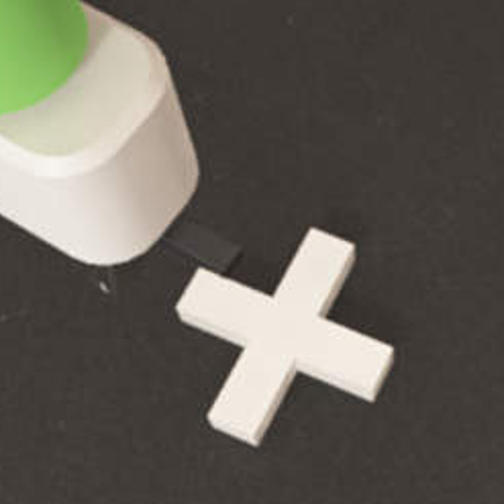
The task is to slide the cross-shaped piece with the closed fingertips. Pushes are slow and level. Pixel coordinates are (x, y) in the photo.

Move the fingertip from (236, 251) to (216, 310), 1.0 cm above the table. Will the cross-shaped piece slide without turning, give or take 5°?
No
